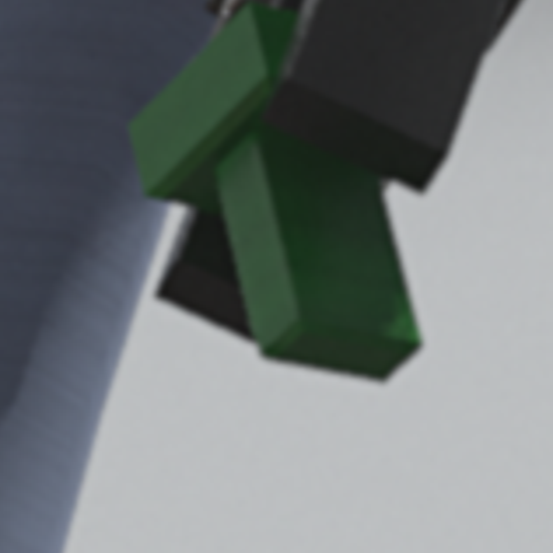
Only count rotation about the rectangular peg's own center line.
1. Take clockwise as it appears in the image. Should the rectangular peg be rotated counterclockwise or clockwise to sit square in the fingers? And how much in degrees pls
counterclockwise, 14 degrees
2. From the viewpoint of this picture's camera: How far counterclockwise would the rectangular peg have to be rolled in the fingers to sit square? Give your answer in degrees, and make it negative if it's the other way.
14
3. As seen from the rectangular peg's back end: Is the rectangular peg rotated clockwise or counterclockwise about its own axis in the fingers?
counterclockwise
